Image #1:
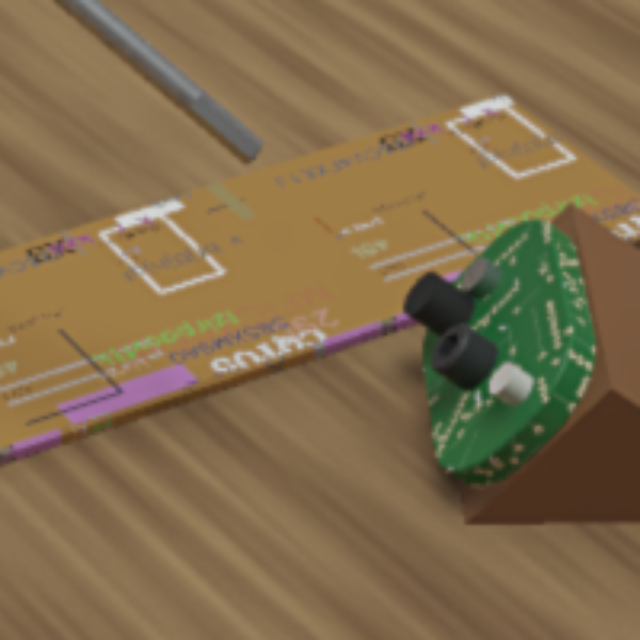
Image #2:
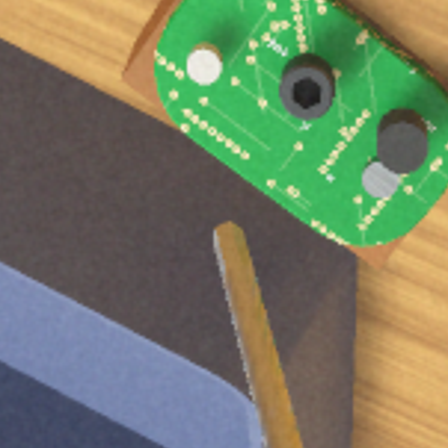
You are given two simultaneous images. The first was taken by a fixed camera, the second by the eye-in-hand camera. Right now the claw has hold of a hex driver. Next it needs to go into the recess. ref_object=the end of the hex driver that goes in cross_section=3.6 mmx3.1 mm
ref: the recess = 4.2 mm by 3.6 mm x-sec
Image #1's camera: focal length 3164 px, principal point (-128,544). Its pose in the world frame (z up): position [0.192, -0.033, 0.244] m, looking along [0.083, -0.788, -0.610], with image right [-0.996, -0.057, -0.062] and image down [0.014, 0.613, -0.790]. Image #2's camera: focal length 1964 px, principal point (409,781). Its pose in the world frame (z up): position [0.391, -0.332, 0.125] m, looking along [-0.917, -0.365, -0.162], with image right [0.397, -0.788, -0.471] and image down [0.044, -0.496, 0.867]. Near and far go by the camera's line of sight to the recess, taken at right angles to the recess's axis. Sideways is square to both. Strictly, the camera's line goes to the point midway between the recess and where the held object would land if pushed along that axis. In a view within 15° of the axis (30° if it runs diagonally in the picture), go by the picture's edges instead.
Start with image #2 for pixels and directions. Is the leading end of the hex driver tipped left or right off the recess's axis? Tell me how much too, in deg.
left, 12.0°

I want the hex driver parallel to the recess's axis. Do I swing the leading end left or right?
right

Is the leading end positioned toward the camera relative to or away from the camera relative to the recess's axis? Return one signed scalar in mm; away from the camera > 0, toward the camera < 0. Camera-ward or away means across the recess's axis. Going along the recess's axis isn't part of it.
6.0

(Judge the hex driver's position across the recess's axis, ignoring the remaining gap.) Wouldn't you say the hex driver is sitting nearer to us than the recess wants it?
No

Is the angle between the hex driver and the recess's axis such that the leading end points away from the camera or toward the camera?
toward

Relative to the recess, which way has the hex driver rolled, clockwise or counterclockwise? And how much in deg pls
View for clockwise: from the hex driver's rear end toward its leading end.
clockwise, 2.4°
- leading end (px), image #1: (255,154)
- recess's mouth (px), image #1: (447,346)
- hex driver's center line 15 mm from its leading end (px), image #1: (161,74)
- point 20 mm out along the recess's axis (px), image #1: (326,265)
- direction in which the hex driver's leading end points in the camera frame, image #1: [0.77, 0.63, 0.12]
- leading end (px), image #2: (227,234)
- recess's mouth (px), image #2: (306,93)
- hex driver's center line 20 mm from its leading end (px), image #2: (252,328)
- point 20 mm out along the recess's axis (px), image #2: (301,141)
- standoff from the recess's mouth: 38.6 mm
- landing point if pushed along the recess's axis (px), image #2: (246,130)
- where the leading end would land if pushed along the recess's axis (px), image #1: (496,316)
